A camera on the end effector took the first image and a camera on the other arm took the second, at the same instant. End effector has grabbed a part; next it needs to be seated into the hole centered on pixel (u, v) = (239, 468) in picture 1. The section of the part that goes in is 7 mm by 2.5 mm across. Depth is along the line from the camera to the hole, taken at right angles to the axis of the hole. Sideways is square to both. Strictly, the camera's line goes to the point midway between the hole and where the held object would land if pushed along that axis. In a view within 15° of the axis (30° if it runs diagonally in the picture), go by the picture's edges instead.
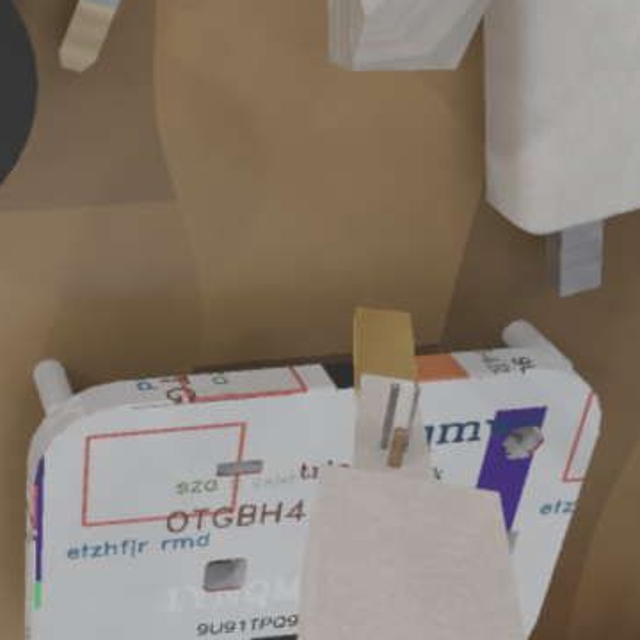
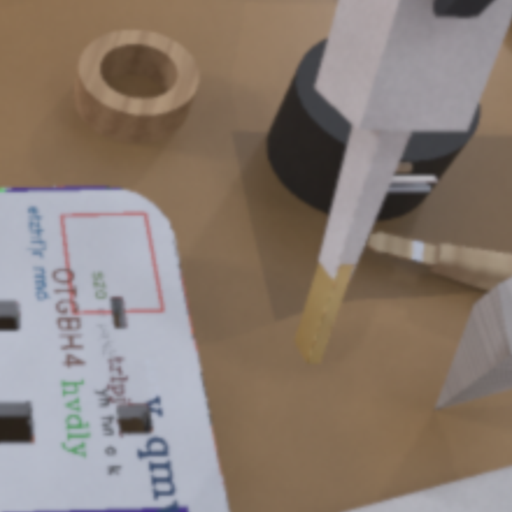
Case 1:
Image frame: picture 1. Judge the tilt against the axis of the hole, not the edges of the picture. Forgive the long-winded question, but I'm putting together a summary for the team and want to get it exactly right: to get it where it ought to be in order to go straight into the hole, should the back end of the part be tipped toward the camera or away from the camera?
Away
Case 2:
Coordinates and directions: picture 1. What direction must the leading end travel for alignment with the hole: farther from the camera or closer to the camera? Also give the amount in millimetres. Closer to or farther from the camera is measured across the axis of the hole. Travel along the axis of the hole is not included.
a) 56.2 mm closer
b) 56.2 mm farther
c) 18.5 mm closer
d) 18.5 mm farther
d
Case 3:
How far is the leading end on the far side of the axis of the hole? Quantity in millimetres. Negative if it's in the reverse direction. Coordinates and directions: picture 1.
-18.5
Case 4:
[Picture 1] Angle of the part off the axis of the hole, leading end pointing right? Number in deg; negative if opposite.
+19
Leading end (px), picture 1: (381, 317)
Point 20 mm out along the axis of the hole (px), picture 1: (287, 560)
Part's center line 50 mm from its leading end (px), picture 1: (395, 563)
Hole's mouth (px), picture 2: (118, 312)
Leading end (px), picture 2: (306, 352)
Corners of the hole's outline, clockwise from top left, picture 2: (109, 297), (123, 296), (128, 328), (114, 328)
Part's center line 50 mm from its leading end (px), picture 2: (396, 82)
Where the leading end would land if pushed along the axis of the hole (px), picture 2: (292, 371)
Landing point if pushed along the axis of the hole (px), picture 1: (358, 289)
